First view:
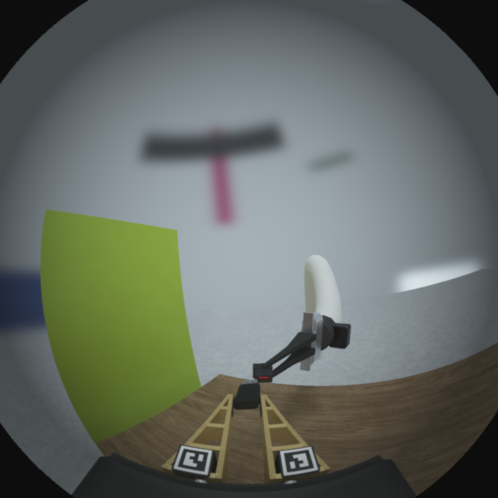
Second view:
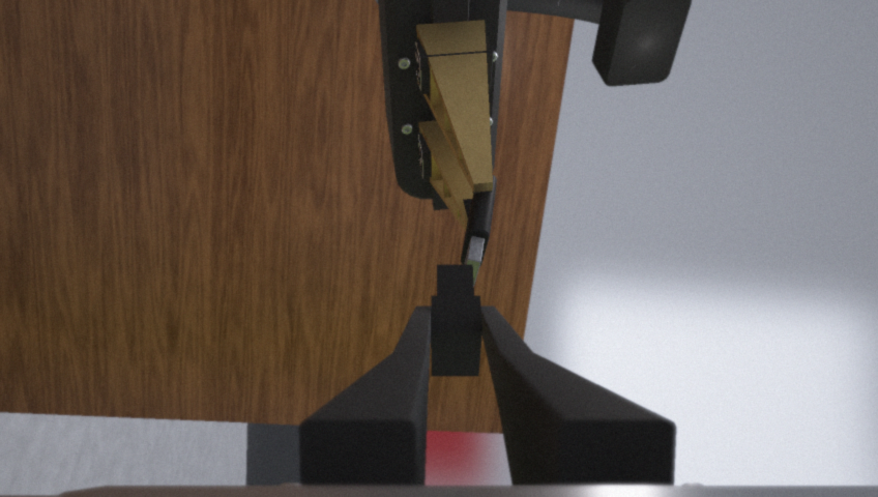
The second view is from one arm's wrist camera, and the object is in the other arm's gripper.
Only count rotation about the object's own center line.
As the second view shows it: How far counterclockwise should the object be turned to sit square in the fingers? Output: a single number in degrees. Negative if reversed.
8.5
